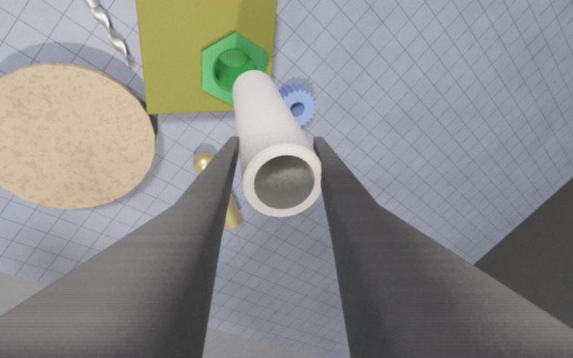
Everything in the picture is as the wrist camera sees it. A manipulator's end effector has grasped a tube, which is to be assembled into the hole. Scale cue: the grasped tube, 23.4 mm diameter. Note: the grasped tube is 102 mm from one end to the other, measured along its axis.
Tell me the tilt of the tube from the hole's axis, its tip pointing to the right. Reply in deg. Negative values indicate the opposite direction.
9
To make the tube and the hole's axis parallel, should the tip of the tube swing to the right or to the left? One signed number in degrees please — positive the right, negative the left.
-9
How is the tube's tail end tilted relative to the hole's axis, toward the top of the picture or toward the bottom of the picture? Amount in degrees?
Up, 7°
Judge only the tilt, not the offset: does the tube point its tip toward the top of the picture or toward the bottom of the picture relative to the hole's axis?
Down
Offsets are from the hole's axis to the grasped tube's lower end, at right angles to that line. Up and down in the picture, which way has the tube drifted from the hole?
Down
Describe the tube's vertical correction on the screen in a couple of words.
Move it up
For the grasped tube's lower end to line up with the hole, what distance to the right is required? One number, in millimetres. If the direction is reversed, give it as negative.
-4.6
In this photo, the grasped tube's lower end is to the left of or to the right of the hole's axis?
Right
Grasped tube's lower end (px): x=254, y=91
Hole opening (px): x=235, y=70
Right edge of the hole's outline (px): x=254, y=69
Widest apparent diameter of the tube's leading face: 43 px
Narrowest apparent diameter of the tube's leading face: 42 px
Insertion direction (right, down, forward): [-0.30, -0.48, 0.83]
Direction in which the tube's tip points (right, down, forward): [-0.14, -0.39, 0.91]
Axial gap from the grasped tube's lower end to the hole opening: 27.9 mm
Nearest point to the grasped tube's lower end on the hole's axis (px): x=245, y=86
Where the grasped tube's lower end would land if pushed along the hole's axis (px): x=242, y=75
